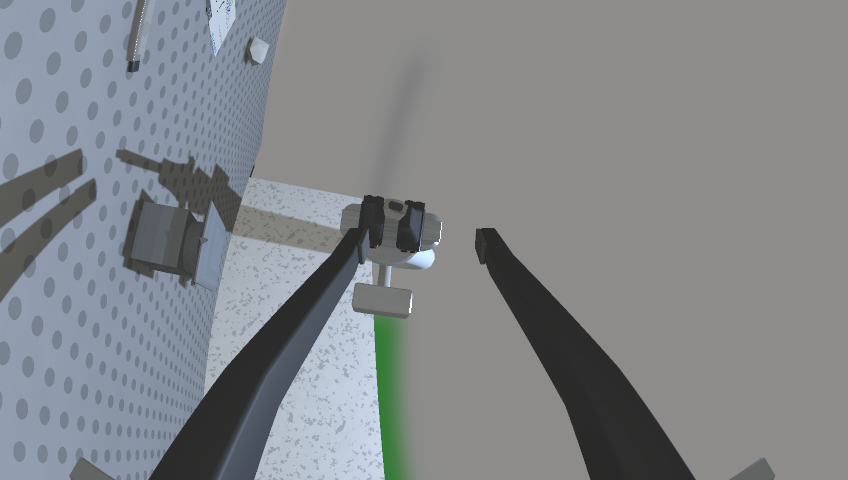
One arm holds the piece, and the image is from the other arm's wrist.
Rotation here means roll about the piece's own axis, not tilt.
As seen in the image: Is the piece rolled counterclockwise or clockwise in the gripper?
Clockwise

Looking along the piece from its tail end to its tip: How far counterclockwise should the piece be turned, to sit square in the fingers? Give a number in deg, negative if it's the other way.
-10
